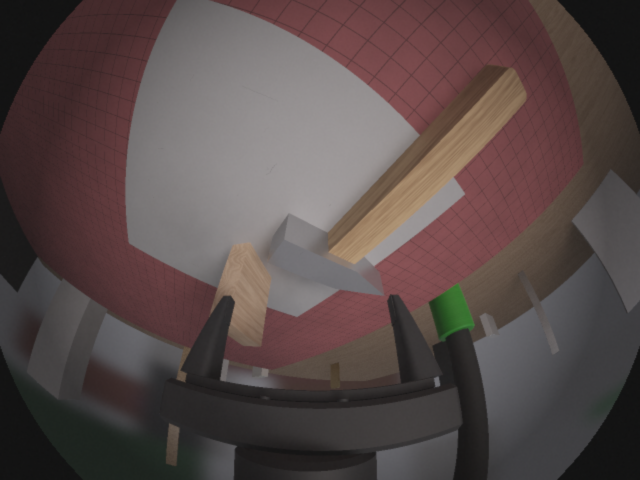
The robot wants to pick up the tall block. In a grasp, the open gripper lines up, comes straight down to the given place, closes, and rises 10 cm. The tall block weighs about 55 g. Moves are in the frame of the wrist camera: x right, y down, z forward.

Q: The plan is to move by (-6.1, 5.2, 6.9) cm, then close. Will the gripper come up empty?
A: Yes

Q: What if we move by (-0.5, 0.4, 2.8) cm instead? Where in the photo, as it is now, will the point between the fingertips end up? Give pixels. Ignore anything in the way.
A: (304, 295)

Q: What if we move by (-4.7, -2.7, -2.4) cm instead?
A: (217, 259)
